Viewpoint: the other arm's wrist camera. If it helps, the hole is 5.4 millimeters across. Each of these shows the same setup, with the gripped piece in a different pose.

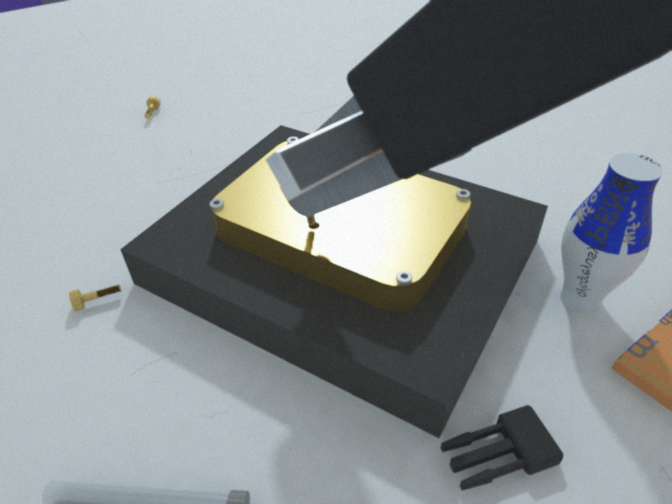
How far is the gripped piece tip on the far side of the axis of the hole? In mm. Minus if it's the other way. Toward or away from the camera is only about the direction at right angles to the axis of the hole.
-1.1

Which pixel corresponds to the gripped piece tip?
[311, 222]

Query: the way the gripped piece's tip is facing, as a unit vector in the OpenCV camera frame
[0.14, 0.71, 0.70]

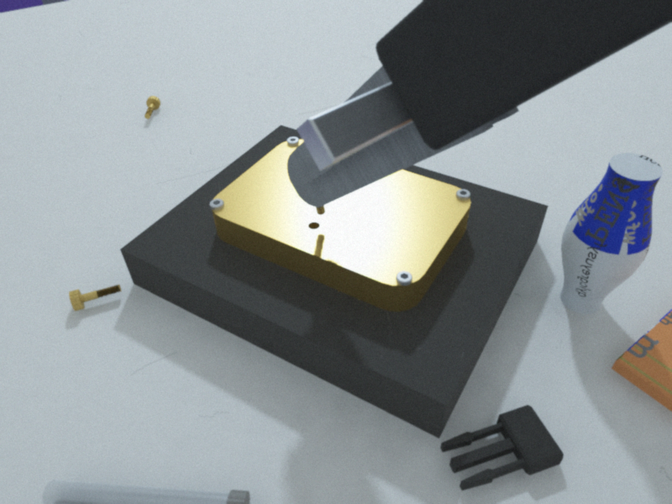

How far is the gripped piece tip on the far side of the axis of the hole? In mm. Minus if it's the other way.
1.0

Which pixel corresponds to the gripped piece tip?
[321, 212]

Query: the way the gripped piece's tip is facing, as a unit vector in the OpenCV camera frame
[0.15, 0.66, 0.74]

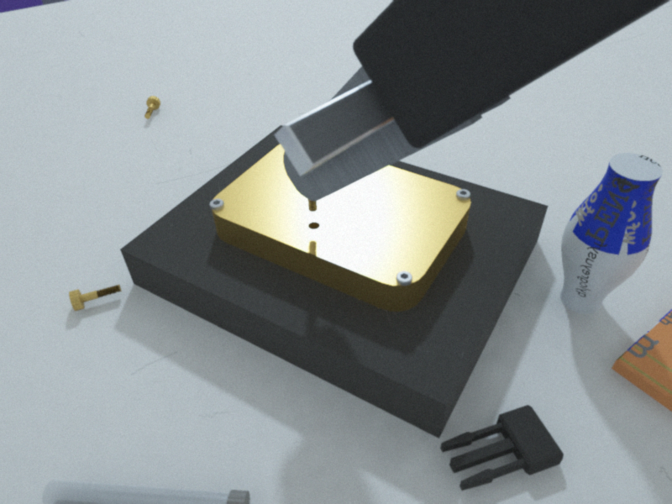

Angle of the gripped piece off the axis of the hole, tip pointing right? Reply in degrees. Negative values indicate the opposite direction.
0.0

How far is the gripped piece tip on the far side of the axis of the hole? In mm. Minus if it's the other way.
0.0

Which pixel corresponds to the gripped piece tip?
[312, 209]

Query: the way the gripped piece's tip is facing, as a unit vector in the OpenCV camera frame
[0.02, 0.73, 0.68]

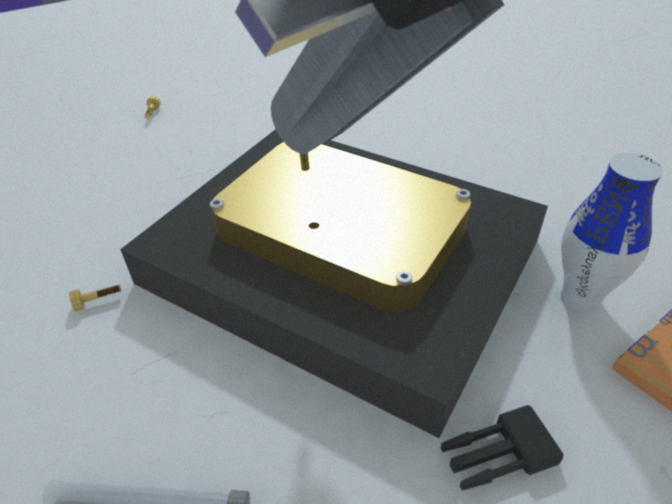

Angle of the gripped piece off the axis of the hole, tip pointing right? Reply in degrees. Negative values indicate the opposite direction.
2.1

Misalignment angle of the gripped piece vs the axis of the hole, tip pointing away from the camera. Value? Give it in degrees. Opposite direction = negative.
-2.3

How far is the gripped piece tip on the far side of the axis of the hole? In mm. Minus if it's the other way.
2.0

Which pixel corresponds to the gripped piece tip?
[305, 169]

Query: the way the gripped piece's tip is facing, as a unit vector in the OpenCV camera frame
[0.06, 0.76, 0.65]

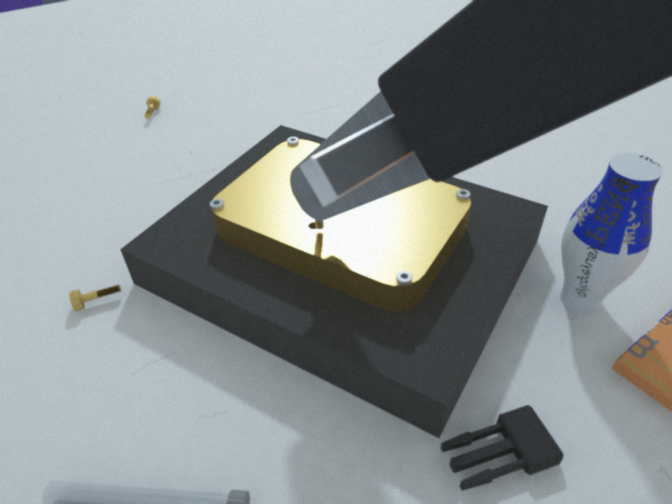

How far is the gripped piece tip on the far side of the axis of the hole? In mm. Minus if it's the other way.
-3.5

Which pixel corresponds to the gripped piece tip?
[319, 227]

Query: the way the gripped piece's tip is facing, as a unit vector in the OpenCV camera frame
[0.07, 0.72, 0.69]

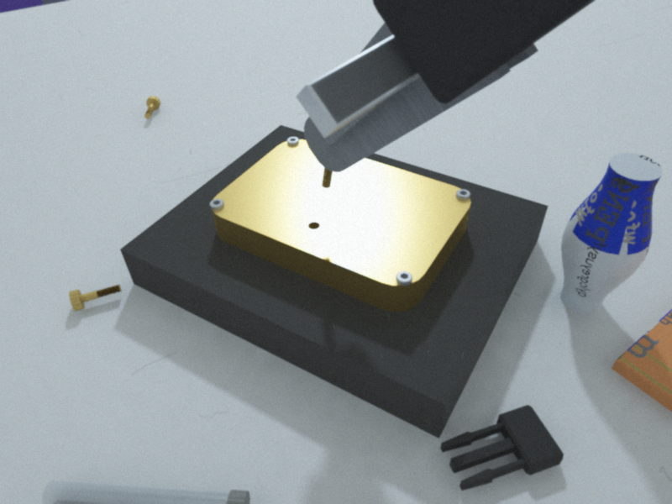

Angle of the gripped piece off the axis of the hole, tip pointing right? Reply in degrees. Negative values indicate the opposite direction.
-9.3

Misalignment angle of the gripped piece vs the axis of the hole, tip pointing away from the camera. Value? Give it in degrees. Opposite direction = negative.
-4.4

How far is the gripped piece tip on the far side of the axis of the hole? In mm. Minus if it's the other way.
2.1

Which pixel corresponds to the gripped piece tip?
[325, 186]

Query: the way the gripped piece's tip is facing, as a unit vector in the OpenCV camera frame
[-0.13, 0.78, 0.61]

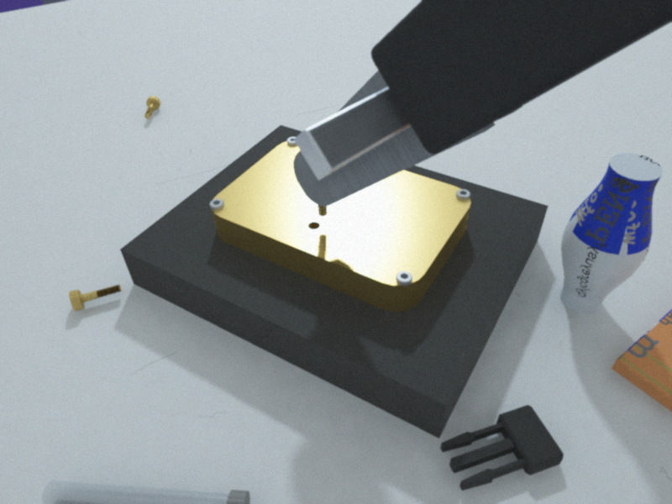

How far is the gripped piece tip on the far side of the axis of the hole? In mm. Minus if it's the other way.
0.3

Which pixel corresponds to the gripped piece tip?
[322, 213]

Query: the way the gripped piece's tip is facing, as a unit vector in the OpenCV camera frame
[0.04, 0.71, 0.71]

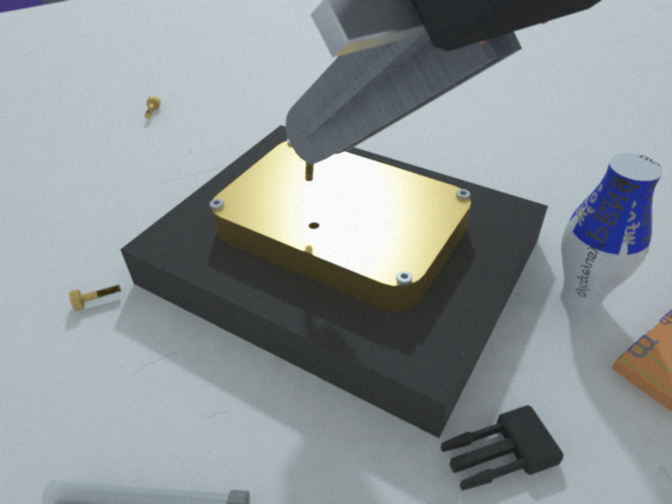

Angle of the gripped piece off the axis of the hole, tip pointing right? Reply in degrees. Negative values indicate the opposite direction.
-6.1

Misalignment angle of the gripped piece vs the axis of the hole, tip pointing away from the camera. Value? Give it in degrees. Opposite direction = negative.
-5.4

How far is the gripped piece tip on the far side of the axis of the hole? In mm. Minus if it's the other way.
8.7

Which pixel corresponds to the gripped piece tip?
[308, 179]

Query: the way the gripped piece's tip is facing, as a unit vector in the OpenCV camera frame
[-0.08, 0.80, 0.60]
